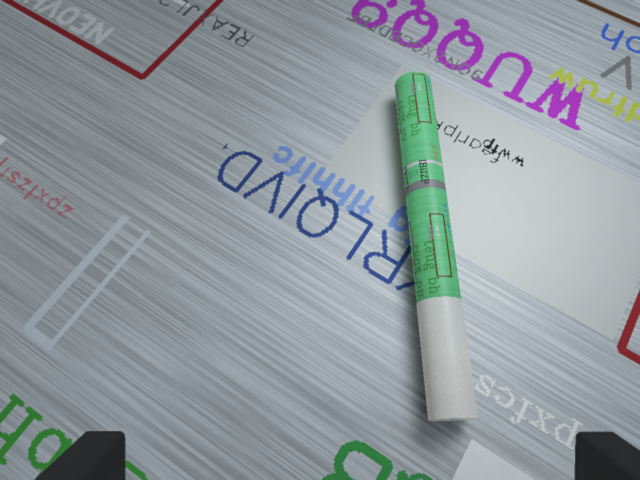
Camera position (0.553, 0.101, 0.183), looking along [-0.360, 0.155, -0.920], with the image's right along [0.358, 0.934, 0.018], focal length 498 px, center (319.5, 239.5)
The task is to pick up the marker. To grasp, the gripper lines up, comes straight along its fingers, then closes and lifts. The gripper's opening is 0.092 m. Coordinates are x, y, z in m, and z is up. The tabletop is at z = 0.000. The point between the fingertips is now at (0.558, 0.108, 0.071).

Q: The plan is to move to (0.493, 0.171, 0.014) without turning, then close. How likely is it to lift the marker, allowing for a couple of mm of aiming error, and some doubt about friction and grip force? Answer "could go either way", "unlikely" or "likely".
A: could go either way
